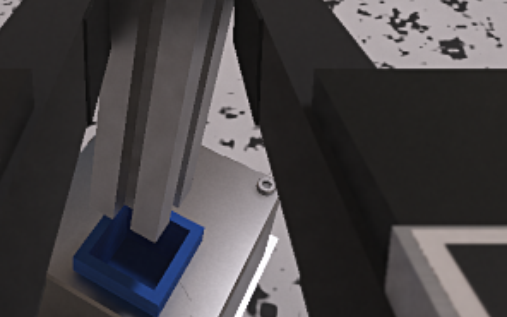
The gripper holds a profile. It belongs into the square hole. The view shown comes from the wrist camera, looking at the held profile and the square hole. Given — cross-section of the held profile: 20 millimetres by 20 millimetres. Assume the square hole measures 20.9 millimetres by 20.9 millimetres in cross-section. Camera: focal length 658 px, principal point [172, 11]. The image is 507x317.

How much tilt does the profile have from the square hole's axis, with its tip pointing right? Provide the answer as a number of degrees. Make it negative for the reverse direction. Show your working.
Tip at [141, 197]
50 mm back along its center line: [164, 56]
If it were straight, that would be at [150, 60]
The difference has a component of 13.5 px right
At about 4.49 px/mm, that's 13.5 / 4.49 = 3.0 mm
Its rear end leans asin(3.0 / 50) = 3° that way, so its tip points left
Answer: -3

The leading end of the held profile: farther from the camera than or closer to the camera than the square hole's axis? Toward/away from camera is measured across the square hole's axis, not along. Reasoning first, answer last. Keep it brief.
Tip at [141, 197], square hole at [140, 241]
Gap along the axis ≈ 16.4 mm
Pushed straight in, it lands at [138, 232]
Its miss has a component of 8.9 px farther from the camera
Scale that way ≈ 3.16 px/mm
Offset = 8.9 / 3.16 = 2.8 mm
Answer: Farther

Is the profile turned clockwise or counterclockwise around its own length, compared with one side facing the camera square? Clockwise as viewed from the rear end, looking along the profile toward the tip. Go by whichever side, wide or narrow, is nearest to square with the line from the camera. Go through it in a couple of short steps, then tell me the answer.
Across its tip, its midline runs from [109, 180] to [173, 215]
Square to the camera, that would run from [104, 191] to [177, 203]
So it's rolled about 23° clockwise
Answer: Clockwise

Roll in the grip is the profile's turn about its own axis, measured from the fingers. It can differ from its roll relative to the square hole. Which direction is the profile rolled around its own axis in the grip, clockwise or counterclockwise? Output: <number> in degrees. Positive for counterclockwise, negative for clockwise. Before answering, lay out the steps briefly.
Across its tip, its midline runs from [109, 180] to [173, 215]
Square in the fingers, that would run from [103, 194] to [178, 200]
So it's rolled about 28° clockwise
Answer: -28

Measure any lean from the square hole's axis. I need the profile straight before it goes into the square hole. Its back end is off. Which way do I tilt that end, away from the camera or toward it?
Toward the camera.

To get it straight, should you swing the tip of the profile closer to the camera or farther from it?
farther

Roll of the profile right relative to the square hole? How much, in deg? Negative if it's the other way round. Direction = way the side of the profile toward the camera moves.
0

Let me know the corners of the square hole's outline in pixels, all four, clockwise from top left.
[128, 198], [190, 230], [154, 290], [88, 253]

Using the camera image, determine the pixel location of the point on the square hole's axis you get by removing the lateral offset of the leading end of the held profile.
[143, 206]
